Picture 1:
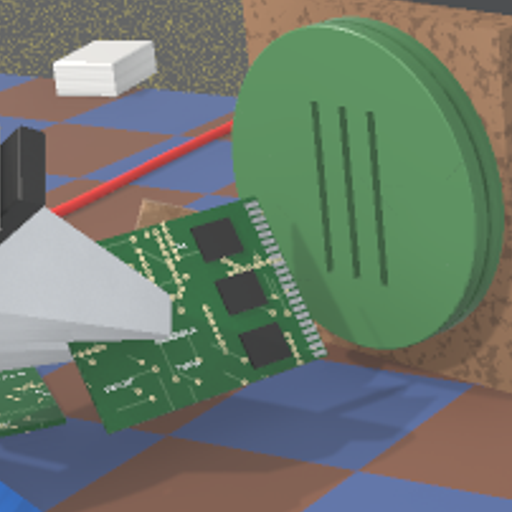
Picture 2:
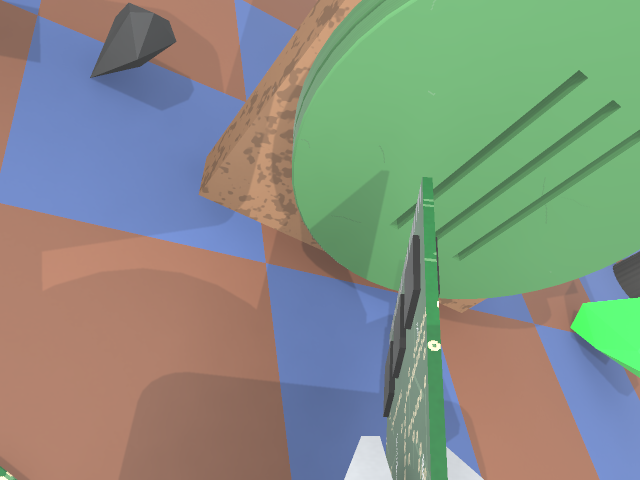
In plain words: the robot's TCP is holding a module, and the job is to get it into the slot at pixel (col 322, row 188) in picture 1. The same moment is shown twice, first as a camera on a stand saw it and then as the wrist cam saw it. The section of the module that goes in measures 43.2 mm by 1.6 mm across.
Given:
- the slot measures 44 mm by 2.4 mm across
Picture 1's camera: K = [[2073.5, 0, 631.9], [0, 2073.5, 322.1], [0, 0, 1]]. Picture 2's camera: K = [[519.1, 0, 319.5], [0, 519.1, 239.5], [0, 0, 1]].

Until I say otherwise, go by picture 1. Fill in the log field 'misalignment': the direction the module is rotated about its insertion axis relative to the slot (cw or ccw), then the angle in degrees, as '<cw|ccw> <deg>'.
ccw 34

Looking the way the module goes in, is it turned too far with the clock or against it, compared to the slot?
Against it

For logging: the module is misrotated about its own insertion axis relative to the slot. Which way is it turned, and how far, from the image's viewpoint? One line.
counterclockwise 34 degrees

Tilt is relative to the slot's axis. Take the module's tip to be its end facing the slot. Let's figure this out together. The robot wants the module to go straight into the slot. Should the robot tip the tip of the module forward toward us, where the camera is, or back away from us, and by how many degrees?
Back away from us, 8 degrees.

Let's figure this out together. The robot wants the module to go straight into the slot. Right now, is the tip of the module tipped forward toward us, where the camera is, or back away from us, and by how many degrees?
Forward toward us, 8 degrees.

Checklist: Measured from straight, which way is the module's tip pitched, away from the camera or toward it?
The tip is pitched 8° toward the camera.

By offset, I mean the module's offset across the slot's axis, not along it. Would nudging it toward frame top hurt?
No

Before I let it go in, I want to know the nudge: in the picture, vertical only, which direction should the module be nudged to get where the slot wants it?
Up

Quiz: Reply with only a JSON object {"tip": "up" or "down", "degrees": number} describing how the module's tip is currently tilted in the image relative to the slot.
{"tip": "down", "degrees": 3}

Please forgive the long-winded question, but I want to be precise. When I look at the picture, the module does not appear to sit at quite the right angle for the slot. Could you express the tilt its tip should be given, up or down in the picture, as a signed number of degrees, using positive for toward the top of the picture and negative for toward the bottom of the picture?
+3°

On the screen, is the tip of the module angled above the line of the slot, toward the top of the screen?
No

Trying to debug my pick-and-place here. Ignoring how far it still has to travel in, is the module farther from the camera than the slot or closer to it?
Farther
